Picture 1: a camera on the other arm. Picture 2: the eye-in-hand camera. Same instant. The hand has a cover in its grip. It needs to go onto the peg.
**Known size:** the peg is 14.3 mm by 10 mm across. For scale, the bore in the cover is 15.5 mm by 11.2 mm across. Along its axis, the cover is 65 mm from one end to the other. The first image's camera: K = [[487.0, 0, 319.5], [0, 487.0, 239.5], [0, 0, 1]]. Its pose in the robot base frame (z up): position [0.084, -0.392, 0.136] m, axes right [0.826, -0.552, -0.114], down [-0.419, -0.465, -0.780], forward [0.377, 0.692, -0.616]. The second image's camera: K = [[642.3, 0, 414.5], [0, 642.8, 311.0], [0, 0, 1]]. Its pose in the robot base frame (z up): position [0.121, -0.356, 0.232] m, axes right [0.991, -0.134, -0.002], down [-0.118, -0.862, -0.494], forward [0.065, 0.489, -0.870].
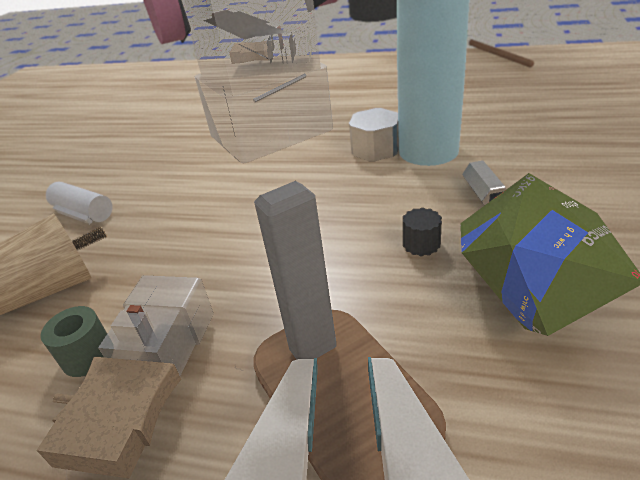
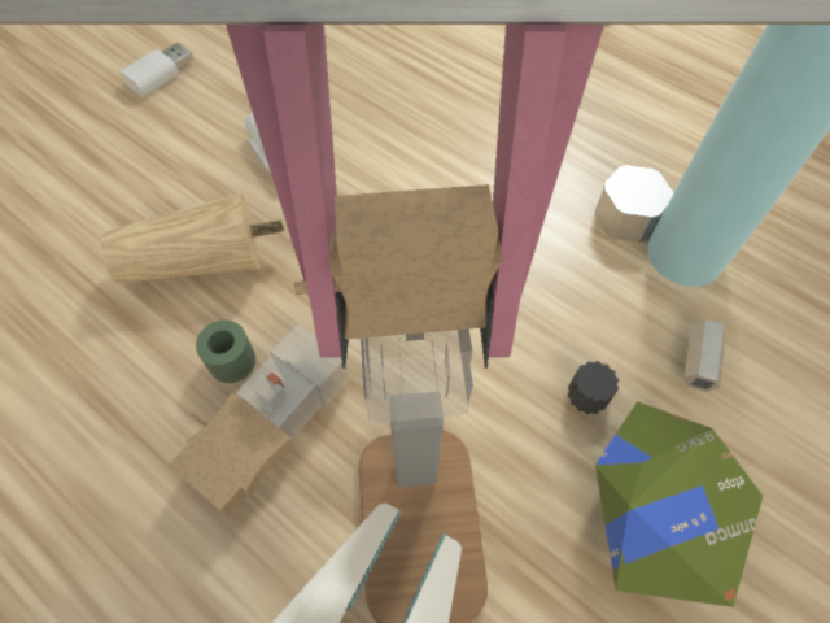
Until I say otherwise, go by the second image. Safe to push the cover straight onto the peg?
Yes. It's lined up and straight, so push it straight on.

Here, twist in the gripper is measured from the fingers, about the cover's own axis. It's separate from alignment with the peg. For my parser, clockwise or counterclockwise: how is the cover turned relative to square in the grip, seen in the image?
counterclockwise
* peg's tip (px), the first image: (283, 192)
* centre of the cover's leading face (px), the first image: (270, 132)
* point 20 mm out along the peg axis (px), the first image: (269, 120)
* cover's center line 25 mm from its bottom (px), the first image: (249, 21)
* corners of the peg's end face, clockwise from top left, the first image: (259, 194), (295, 180), (307, 190), (270, 205)
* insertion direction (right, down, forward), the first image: [0.11, 0.78, 0.62]
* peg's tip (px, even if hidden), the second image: (415, 407)
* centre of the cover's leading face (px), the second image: (415, 381)
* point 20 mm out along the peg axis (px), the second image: (415, 377)
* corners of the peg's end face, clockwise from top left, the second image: (394, 397), (434, 394), (437, 417), (396, 420)
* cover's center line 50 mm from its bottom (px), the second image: (415, 268)
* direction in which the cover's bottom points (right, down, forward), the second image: [0.00, 0.50, 0.87]
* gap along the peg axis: 1.7 cm
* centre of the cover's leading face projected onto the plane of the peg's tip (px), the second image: (415, 406)
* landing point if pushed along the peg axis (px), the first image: (282, 192)
